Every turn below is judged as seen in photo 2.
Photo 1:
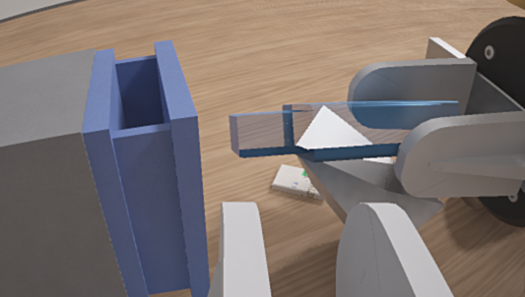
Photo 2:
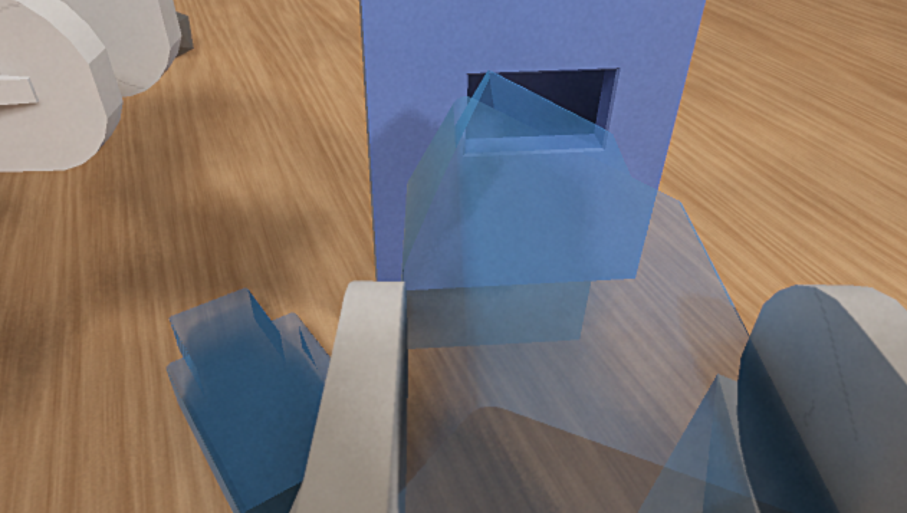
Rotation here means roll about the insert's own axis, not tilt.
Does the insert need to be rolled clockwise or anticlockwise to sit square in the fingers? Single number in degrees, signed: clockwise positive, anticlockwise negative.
-27

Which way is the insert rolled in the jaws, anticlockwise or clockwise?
Clockwise
